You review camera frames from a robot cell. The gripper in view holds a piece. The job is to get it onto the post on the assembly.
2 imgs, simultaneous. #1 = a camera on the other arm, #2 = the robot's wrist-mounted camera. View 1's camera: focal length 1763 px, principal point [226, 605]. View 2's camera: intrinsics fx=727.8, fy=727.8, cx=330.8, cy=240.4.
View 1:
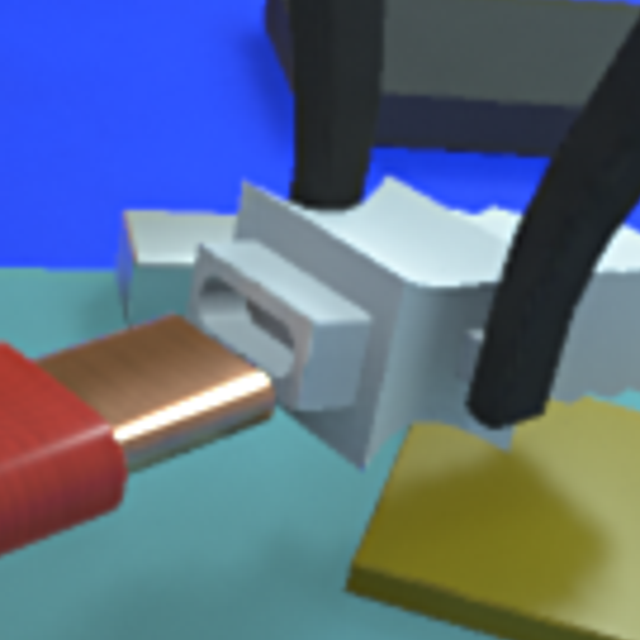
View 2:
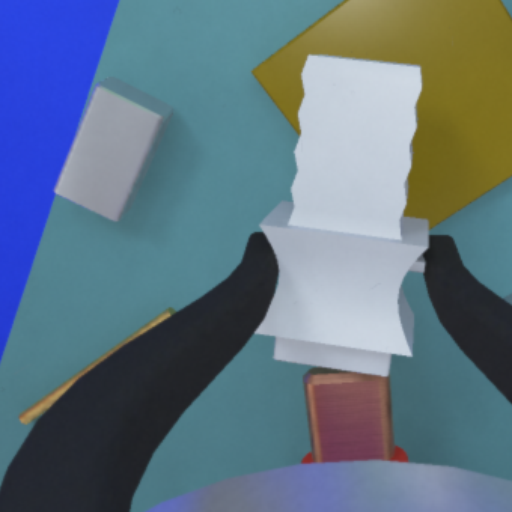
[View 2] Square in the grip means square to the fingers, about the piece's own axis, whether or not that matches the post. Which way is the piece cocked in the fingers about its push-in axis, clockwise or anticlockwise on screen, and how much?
clockwise, 6°

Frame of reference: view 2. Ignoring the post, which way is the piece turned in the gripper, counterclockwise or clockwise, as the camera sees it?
It's turned clockwise in the gripper.

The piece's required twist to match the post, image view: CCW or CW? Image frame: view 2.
CCW

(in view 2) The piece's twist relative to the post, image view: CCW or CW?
CW

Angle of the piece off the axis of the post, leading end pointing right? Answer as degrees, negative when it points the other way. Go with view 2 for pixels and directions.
-11

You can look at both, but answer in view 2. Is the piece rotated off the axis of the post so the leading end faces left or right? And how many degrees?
11° left

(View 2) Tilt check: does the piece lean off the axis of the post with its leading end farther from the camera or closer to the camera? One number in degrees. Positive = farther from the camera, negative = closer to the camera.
-6

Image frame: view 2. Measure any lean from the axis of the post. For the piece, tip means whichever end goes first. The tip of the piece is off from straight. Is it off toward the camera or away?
toward

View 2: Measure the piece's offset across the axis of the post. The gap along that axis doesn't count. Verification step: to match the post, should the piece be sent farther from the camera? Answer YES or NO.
YES

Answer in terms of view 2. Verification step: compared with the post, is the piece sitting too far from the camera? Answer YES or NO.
NO
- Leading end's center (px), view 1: [244, 325]
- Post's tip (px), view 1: [226, 363]
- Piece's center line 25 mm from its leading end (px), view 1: [389, 315]
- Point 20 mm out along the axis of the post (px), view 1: [331, 326]
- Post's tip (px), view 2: [345, 368]
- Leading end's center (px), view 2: [333, 357]
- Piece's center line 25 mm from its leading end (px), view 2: [344, 264]
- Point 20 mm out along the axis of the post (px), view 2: [339, 300]
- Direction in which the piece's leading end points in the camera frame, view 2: [-0.10, 0.96, 0.26]
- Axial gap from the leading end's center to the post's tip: 5 mm
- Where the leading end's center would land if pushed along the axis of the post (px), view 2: [335, 375]
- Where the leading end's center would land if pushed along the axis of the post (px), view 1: [216, 335]
